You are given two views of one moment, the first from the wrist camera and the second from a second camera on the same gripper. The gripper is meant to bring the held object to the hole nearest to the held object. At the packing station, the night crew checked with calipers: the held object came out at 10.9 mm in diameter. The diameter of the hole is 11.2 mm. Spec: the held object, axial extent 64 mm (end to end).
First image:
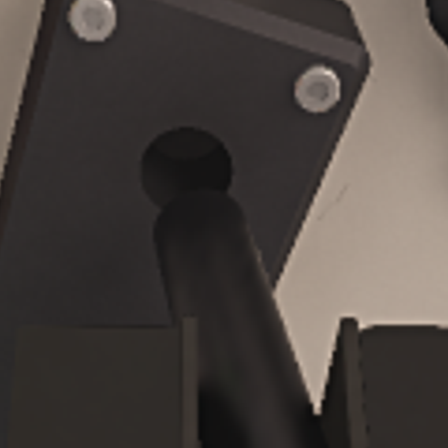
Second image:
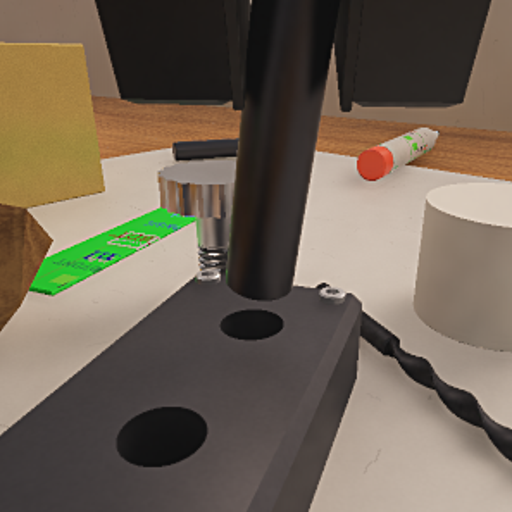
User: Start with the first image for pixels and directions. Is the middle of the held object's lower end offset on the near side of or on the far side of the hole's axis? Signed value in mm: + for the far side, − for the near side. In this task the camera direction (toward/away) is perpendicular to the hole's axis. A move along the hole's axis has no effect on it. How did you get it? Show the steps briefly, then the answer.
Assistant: The first image: tip at (199,229), hole at (186,172)
The second image: tip at (258,285), hole at (252,323)
Let g be the gap along the axis, d the offset away from the first image's camera, and s the offset to the right in the first image
s ≈ 1.5 mm
In the first image it looks 6.5 mm out along the axis: 0.4 g + 0.92 d - 0.01 s = 6.5
In the second image it looks 6.3 mm out along the axis: 0.87 g - 0.49 d - 0.03 s = 6.3
Solving: g = 9.1 mm, d = 3.1 mm
Answer: 3.1
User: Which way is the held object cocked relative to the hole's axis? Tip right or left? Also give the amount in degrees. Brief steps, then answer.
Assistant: Tip at (199,229)
30 mm back along its center line: (246,389)
If it were straight, that would be at (203,375)
The difference has a component of 42.9 px right
At about 10.62 px/mm, that's 42.9 / 10.62 = 4.0 mm
Its tail end leans asin(4.0 / 30) = 8° that way, so its tip points left
Answer: left, 8°
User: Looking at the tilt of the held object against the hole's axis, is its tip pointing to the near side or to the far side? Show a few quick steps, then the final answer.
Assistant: Tip at (199,229)
30 mm back along its center line: (246,389)
If it were straight, that would be at (203,375)
The difference has a component of 17.2 px to the far side
At about 8.78 px/mm, that's 17.2 / 8.78 = 2.0 mm
Its tail end leans asin(2.0 / 30) = 4° that way, so its tip points to the near side
Answer: near side
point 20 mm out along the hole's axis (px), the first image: (186,250)
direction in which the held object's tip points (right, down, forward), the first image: [-0.11, -0.65, 0.75]
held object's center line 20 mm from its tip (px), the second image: (274,164)
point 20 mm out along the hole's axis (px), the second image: (248,213)
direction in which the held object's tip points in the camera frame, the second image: [-0.15, 0.86, 0.48]
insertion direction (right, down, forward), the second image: [-0.01, 0.90, 0.43]
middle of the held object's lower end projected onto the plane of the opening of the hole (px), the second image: (259,332)
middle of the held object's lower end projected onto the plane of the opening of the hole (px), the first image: (198,196)
